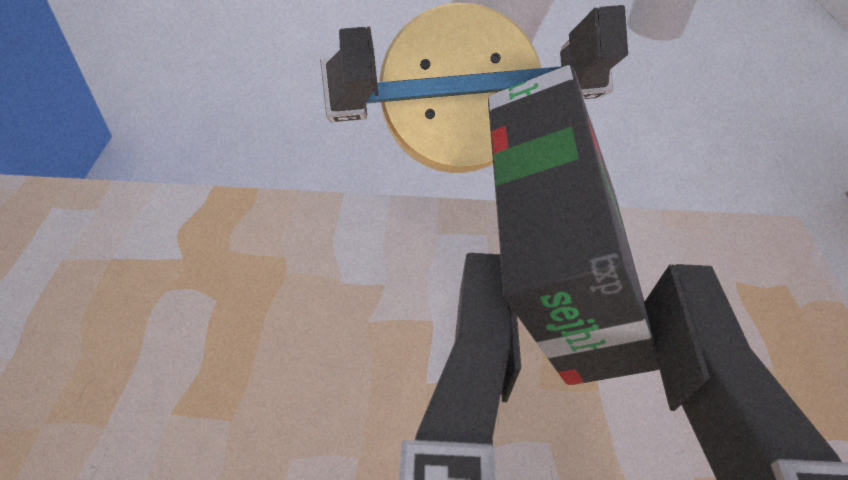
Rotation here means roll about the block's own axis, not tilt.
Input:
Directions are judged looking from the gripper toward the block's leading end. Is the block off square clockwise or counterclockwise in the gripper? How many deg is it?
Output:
counterclockwise, 30 deg
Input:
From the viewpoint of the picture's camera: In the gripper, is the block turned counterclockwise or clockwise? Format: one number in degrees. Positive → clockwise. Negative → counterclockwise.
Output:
-30
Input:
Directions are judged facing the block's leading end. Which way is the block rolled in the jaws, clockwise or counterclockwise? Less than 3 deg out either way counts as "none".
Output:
clockwise
